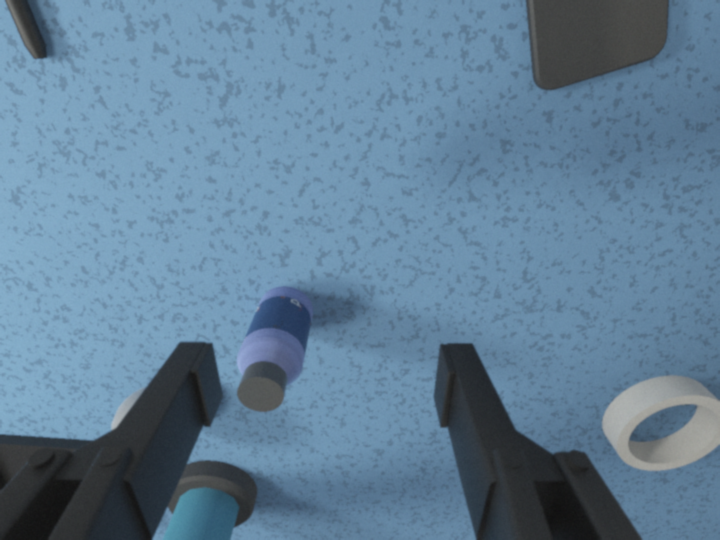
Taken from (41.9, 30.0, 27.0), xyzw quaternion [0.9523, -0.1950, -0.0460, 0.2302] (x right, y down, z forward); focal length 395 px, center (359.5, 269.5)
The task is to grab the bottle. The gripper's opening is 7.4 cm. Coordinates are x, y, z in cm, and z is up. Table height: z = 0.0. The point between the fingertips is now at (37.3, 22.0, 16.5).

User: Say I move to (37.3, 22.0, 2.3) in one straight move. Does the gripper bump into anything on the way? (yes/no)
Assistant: no

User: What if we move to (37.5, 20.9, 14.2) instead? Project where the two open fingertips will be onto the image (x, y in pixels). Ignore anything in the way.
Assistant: (255, 348) and (439, 350)

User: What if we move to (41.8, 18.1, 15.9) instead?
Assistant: (384, 394) and (580, 395)

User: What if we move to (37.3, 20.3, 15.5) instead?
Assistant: (253, 383) and (447, 384)

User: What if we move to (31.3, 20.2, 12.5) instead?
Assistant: (159, 377) and (314, 377)
